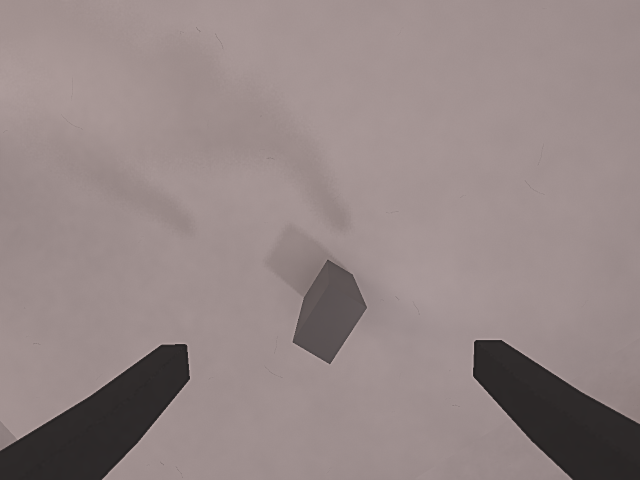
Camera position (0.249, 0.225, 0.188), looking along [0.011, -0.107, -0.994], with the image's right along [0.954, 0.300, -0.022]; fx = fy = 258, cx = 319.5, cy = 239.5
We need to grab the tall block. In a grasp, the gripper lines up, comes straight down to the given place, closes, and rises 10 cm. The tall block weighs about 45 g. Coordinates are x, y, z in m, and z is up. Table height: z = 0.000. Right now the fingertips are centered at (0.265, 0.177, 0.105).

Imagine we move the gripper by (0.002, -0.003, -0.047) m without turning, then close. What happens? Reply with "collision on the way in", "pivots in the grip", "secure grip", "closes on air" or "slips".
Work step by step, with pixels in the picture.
Open fingertips: (237, 316) and (422, 313)
Their height above the table: 0.058 m
Way in: clear.
The fingers overlap it by 0.009 m from their tips.
Width at the pads: 0.031 m
Once gripped, the pads press on it head-on.
Weight: about 45 g
Center of mass: (328, 301), 0.001 m horizontally from the middle of where it's gripped
The pads can hold that.
Answer: secure grip

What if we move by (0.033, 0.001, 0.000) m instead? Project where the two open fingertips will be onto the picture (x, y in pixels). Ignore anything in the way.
(282, 387) and (568, 384)
